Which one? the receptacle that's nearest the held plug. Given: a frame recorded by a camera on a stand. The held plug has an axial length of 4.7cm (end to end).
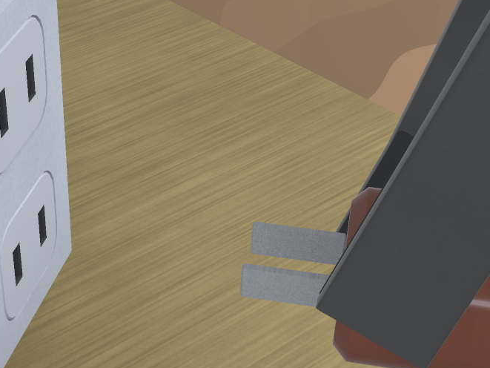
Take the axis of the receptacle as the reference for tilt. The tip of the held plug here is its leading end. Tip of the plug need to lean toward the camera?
No
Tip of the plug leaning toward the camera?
Yes
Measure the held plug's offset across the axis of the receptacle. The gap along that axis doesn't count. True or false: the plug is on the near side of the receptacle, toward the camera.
True
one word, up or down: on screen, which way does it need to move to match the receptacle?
down
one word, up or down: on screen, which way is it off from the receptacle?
up
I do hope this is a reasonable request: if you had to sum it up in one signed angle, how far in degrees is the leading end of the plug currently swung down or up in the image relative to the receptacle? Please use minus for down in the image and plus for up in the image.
-2°
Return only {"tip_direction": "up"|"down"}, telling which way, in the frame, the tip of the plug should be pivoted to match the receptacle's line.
{"tip_direction": "up"}
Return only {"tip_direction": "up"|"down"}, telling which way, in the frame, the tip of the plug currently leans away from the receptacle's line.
{"tip_direction": "down"}
